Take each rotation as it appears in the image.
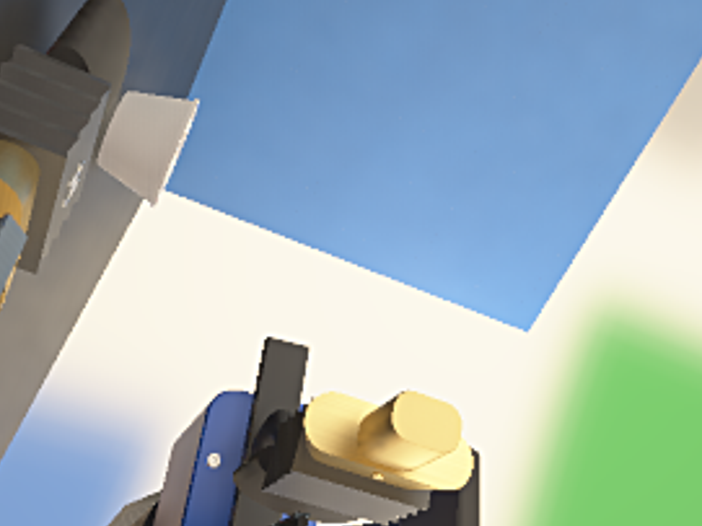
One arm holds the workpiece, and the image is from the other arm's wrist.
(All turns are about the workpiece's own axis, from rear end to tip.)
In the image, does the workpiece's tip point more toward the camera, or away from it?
toward

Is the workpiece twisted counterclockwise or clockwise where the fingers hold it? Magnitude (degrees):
6° clockwise
